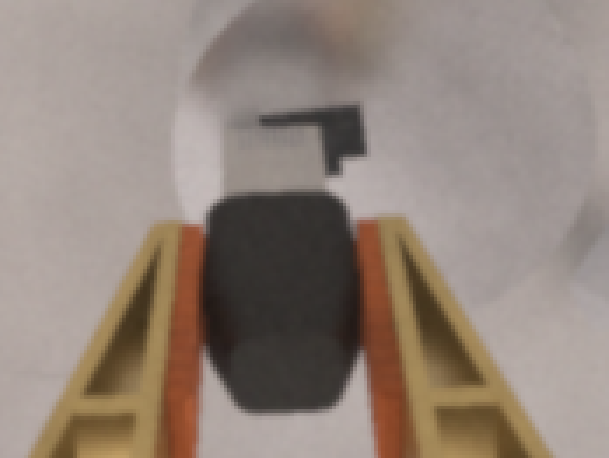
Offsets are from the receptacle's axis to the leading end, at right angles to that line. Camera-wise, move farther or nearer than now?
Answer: Nearer

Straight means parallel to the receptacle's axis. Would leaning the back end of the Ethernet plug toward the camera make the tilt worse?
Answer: No

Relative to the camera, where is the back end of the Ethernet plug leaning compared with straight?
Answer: Away from the camera

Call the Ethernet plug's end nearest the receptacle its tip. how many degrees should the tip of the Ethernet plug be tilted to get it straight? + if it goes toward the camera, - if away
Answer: -3°

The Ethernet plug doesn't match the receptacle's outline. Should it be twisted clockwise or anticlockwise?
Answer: anticlockwise

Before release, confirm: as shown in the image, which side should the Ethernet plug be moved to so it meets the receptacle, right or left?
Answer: Right

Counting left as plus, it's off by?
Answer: 5 mm
